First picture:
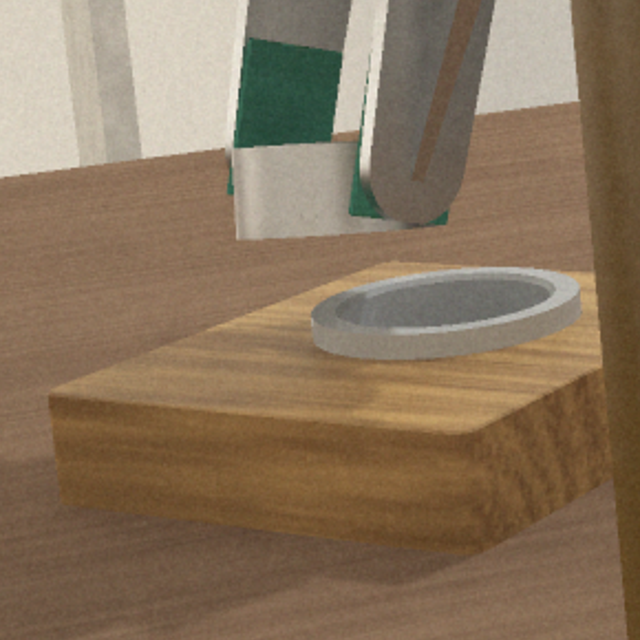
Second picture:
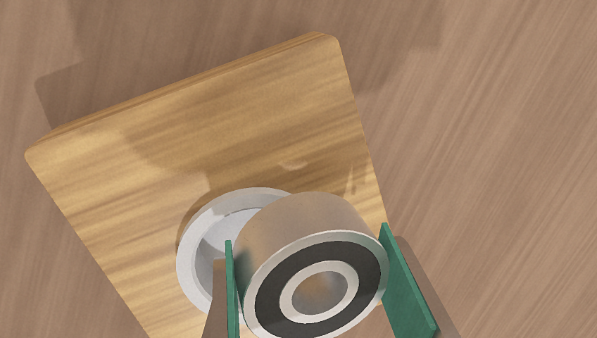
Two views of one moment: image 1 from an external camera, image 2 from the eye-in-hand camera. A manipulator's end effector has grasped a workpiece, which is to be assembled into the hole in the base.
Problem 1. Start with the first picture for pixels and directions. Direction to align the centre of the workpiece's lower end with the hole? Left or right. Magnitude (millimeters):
19.0 mm right
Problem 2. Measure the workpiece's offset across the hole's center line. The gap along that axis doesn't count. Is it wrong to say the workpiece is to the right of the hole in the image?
Yes
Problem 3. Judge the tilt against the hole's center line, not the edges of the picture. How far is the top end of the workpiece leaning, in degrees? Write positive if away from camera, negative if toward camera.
+10°
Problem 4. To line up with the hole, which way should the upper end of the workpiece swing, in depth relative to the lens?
Toward the lens
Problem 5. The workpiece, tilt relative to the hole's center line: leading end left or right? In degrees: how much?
2 degrees left
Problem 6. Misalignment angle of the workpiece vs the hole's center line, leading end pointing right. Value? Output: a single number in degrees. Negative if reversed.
-2
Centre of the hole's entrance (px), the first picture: (446,299)
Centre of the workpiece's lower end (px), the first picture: (342,232)
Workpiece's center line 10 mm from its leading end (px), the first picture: (339,181)
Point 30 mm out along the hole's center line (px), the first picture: (431,151)
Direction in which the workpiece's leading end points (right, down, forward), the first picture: [0.06, 1.00, -0.03]
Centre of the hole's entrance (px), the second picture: (256,263)
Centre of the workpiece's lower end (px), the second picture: (300,249)
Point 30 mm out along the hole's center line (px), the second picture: (264,329)
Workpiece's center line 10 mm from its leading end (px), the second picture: (310,273)
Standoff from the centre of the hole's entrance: 15.3 mm
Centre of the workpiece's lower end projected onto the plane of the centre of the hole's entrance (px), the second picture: (292,223)
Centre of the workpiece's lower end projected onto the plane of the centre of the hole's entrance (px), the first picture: (349,307)
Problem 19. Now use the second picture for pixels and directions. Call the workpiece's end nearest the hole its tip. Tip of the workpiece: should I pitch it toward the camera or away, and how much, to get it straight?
Away, 9°
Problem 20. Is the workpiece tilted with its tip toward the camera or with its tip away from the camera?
It's tilted 9° with its tip toward the camera.
